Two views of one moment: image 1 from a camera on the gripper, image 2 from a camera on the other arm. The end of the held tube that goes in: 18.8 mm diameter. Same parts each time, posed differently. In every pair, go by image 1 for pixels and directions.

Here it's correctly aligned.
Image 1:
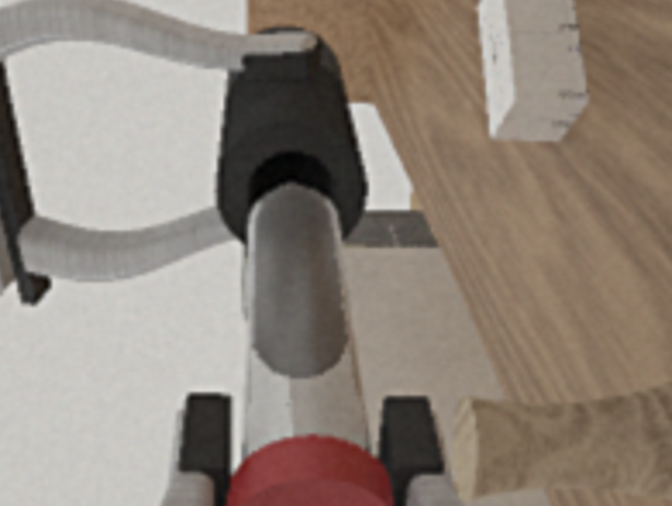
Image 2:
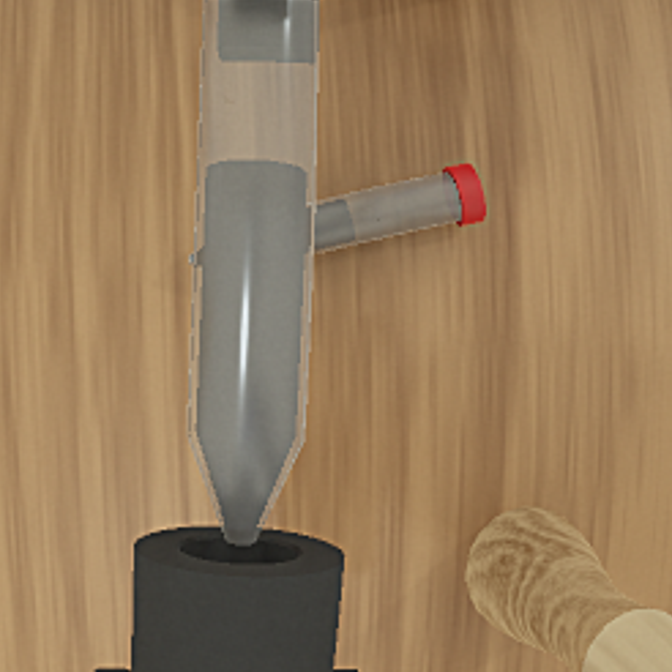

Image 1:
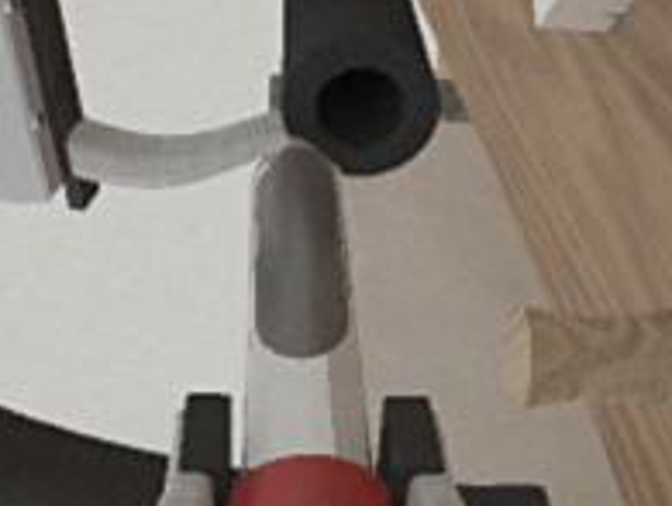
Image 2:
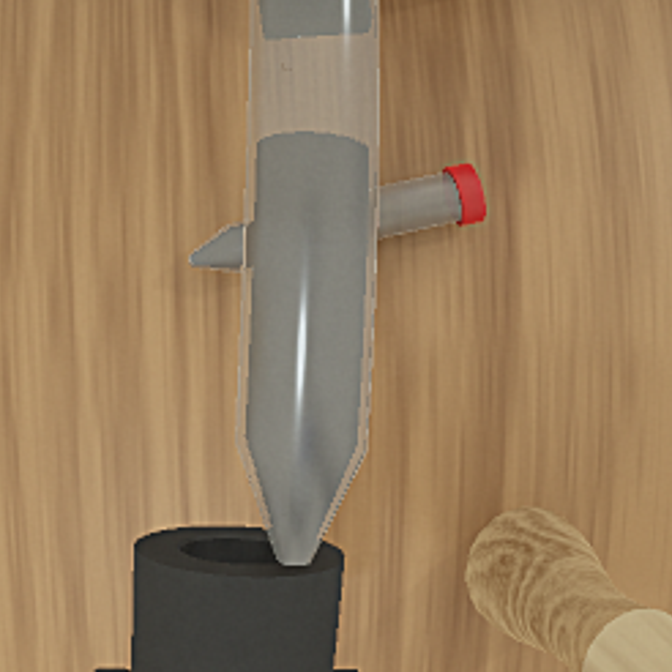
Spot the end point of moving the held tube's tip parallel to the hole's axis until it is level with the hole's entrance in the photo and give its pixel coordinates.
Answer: [294, 141]
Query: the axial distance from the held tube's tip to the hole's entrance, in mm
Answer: 2 mm
